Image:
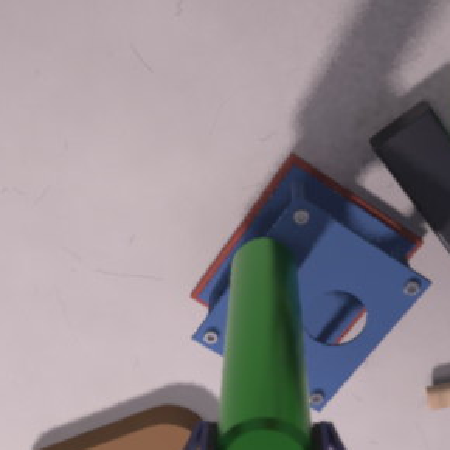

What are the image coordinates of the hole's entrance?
(335, 318)

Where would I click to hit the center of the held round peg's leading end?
(264, 266)

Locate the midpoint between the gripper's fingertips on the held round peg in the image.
(264, 428)

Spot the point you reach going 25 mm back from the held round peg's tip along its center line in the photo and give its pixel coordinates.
(264, 298)

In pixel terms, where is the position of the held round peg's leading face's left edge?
(237, 268)

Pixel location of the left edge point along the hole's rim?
(303, 321)

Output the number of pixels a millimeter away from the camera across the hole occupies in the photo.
2.4

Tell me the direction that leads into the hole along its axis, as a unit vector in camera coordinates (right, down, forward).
[0.02, -0.45, 0.89]

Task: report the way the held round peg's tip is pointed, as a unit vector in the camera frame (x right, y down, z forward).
[0.02, -0.45, 0.89]

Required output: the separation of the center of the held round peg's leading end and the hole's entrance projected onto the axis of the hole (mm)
1.2

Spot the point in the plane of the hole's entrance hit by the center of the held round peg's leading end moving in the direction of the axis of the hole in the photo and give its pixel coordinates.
(264, 264)

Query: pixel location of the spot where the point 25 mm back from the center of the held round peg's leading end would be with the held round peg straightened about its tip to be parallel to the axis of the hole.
(264, 298)

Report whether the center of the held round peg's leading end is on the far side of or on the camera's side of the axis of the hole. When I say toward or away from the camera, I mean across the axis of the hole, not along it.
camera's side

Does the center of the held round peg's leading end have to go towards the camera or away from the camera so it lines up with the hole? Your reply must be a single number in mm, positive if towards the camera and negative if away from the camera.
-24.5

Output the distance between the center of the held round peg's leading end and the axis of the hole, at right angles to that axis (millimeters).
34.0
